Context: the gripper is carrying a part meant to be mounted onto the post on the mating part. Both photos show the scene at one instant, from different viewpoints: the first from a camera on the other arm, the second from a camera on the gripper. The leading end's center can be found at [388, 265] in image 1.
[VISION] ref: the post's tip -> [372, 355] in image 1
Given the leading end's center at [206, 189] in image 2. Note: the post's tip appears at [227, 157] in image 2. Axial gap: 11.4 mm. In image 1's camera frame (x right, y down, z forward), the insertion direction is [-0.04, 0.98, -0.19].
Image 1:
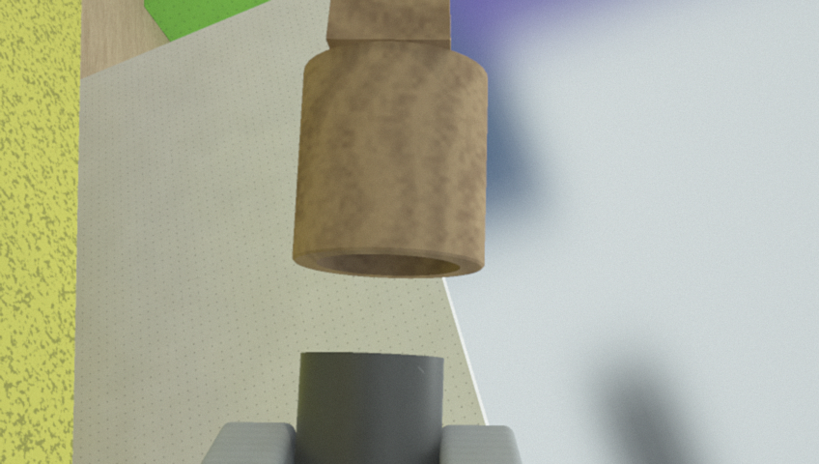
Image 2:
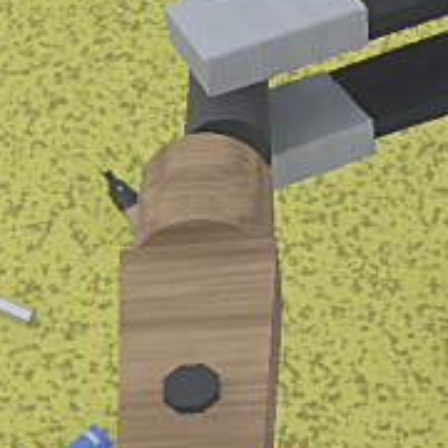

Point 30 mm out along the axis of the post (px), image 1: [382, 115]
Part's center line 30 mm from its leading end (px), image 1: [397, 41]
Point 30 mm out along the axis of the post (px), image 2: [225, 258]
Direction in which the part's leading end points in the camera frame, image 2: [-0.01, -0.69, 0.73]
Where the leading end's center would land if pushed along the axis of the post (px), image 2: [208, 154]
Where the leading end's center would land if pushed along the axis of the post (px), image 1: [384, 357]
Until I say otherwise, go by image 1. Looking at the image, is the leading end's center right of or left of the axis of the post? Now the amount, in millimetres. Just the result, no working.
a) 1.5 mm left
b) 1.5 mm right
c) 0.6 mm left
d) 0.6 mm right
b
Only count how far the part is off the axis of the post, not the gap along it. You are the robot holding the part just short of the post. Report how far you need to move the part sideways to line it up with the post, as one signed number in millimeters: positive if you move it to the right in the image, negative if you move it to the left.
-1.5 mm
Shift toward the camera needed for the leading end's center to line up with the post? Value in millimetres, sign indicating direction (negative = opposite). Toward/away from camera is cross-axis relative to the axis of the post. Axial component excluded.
3.4
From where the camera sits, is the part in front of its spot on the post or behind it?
behind
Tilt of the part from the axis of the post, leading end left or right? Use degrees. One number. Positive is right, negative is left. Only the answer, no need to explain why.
0
